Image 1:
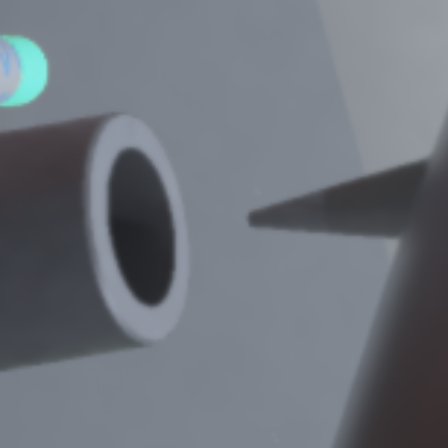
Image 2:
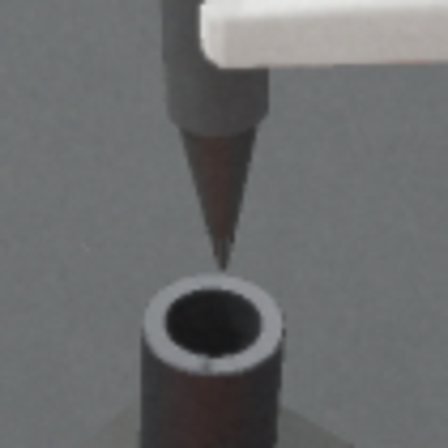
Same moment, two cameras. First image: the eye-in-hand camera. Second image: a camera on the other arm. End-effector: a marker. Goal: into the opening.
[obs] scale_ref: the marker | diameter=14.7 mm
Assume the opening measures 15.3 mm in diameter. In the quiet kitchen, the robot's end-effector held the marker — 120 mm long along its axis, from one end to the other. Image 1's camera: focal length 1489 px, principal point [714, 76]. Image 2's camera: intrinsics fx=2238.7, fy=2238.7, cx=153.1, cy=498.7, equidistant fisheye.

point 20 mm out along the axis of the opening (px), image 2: [217, 225]
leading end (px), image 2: [223, 267]
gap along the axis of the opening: 10.5 mm
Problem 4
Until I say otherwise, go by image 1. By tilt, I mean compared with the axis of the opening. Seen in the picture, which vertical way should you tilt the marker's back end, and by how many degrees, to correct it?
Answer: Up, 4°
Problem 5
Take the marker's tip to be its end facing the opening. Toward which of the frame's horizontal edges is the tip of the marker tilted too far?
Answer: Toward the top edge
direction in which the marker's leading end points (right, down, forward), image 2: [0.05, 0.70, 0.71]
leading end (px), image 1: [250, 219]
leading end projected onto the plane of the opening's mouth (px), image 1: [140, 238]
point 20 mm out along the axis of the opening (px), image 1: [350, 190]
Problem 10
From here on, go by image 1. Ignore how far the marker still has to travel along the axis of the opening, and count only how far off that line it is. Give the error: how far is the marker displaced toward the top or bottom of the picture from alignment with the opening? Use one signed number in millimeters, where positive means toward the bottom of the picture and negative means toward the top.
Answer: +1.1 mm
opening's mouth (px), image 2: [213, 322]
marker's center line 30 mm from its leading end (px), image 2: [217, 104]
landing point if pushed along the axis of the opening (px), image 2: [220, 318]
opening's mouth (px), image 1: [142, 226]
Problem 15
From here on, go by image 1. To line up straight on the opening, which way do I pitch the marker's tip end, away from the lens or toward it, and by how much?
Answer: Away from the lens, 4°
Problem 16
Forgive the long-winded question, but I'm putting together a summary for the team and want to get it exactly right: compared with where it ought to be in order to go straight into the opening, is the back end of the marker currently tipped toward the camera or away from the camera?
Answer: Away
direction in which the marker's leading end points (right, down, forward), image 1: [-0.99, 0.11, -0.05]
